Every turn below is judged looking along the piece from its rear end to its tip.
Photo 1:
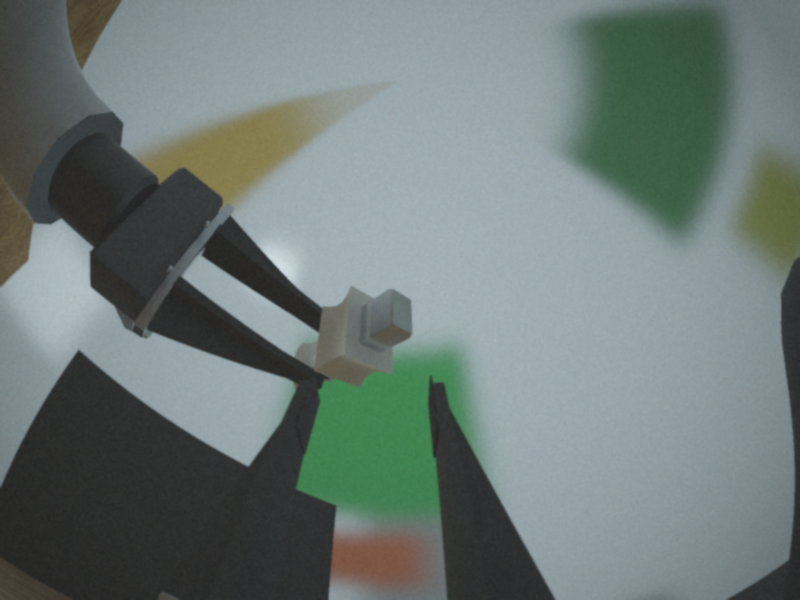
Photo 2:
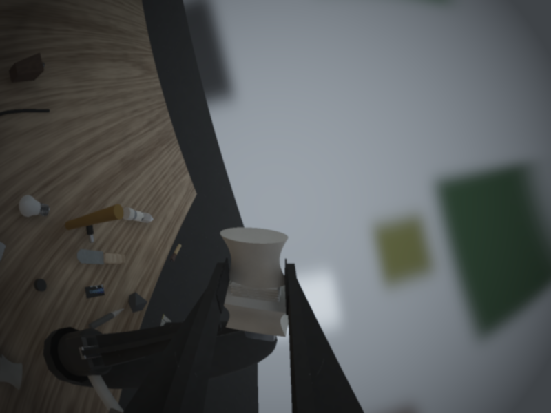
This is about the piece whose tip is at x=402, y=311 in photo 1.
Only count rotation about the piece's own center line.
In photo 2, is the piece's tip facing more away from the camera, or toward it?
Away

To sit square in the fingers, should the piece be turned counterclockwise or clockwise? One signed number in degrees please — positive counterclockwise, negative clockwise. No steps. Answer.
+10
